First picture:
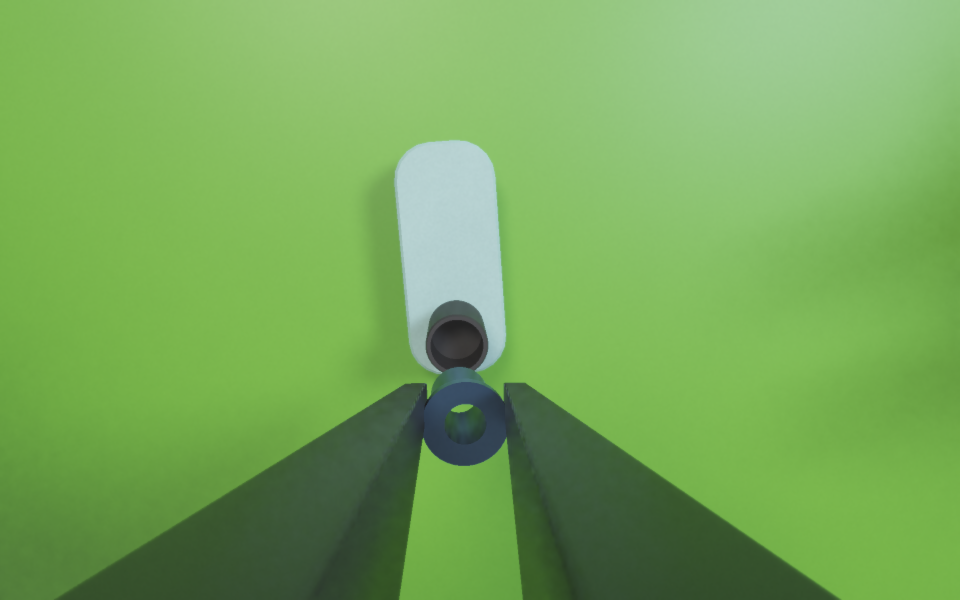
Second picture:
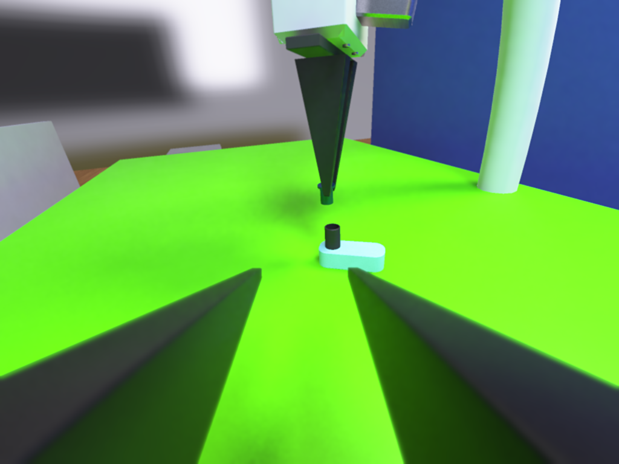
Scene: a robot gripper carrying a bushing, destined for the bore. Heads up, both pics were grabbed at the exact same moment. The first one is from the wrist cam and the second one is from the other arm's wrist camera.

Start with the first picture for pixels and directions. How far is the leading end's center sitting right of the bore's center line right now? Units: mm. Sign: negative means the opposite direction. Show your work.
Leading end at (459, 394), bore at (457, 345)
Gap along the axis ≈ 23.3 mm
Pushed straight in, it lands at (458, 364)
Its miss has a component of 1.0 px right
Scale that way ≈ 4.26 px/mm
Offset = 1.0 / 4.26 = 0.2 mm
Final answer: 0.2
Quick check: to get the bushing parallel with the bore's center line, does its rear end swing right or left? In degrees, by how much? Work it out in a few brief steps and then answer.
Leading end at (459, 394)
10 mm back along its center line: (462, 411)
If it were straight, that would be at (459, 411)
The difference has a component of 2.8 px right
At about 5.43 px/mm, that's 2.8 / 5.43 = 0.5 mm
Its rear end leans asin(0.5 / 10) = 3° that way, so its leading end points left
Final answer: 3 degrees left
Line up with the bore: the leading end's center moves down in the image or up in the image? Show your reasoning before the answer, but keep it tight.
Leading end at (459, 394), bore at (457, 345)
Gap along the axis ≈ 23.3 mm
Pushed straight in, it lands at (458, 364)
Its miss has a component of 18.6 px down in the image
Scale that way ≈ 4.15 px/mm
Offset = 18.6 / 4.15 = 4.5 mm
Final answer: up
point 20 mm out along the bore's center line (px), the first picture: (457, 368)
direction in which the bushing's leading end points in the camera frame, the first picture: [-0.09, -0.16, 0.98]
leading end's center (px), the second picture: (326, 202)
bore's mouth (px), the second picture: (332, 226)
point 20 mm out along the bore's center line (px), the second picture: (331, 206)
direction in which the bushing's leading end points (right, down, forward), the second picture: [0.07, 0.87, 0.49]
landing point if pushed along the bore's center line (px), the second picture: (327, 226)
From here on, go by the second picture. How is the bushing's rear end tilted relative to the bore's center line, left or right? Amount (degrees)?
1 degree left
